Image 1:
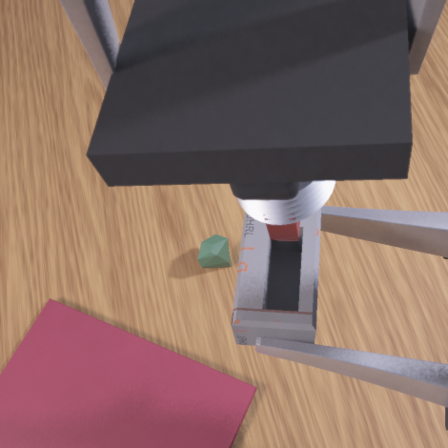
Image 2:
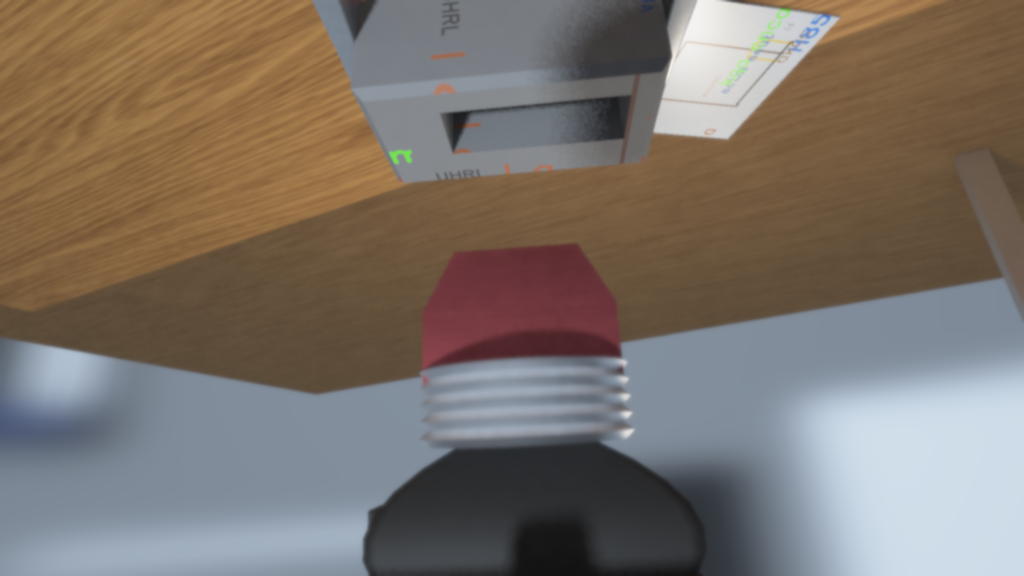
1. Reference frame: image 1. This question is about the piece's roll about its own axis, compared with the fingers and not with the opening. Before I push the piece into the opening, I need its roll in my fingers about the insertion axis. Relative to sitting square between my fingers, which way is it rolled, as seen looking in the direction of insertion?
Clockwise

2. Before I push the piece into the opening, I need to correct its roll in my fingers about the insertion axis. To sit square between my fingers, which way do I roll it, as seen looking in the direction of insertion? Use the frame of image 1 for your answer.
Counterclockwise

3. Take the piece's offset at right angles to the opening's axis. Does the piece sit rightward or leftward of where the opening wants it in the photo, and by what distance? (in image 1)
Rightward, 2.8 mm

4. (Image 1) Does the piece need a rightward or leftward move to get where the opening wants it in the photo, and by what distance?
Leftward, 2.8 mm

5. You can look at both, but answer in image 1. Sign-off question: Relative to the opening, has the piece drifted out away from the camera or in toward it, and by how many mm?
Out away from the camera, 4.4 mm

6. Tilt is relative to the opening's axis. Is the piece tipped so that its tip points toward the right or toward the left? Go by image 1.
Its tip points toward the right.
